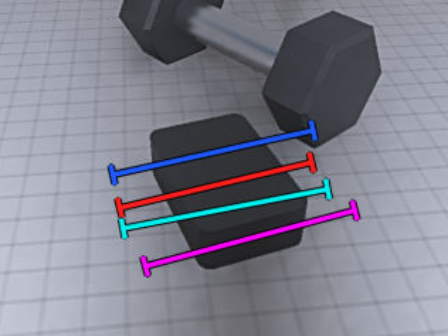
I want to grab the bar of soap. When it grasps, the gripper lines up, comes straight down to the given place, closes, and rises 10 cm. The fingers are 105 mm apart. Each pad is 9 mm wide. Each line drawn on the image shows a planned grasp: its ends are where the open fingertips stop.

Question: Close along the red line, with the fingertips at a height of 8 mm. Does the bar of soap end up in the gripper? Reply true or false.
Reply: true
